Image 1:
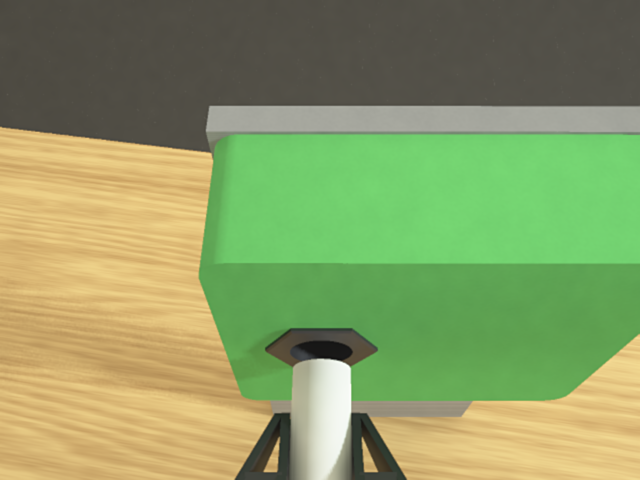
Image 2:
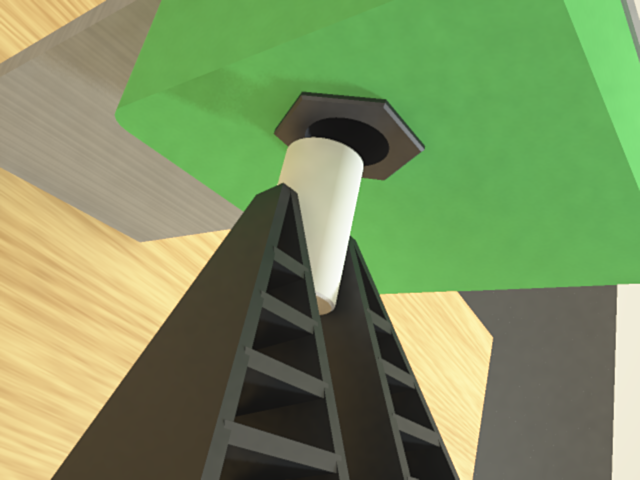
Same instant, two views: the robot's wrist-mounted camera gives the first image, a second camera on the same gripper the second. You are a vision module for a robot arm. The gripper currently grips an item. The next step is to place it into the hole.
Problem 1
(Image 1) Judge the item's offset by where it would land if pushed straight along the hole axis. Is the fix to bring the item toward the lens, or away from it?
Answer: Toward the lens, 3.9 mm.
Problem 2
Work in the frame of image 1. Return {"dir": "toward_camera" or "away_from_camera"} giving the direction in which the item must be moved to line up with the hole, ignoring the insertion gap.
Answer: {"dir": "toward_camera"}
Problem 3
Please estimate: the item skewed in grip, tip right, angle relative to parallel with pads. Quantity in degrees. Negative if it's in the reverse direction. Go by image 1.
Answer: 0.7
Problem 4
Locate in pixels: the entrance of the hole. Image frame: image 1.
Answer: (321, 352)
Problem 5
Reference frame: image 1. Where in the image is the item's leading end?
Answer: (321, 369)
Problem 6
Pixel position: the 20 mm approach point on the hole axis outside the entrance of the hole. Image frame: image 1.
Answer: (321, 449)
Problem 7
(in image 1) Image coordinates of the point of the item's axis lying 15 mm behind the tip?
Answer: (320, 440)
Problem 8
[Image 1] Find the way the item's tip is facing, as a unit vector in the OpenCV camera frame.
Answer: [0.01, -0.84, 0.54]
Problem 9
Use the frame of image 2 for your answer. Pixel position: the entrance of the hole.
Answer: (346, 143)
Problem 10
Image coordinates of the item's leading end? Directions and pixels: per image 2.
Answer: (324, 160)
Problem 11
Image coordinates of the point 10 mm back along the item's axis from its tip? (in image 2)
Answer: (311, 215)
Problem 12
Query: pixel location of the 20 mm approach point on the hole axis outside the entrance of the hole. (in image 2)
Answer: (322, 258)
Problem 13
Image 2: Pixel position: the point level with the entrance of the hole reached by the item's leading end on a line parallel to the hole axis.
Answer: (327, 148)
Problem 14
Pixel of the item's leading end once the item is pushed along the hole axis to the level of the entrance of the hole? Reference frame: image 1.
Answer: (321, 359)
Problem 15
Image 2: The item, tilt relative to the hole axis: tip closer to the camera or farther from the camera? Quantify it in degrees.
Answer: 0.6° farther
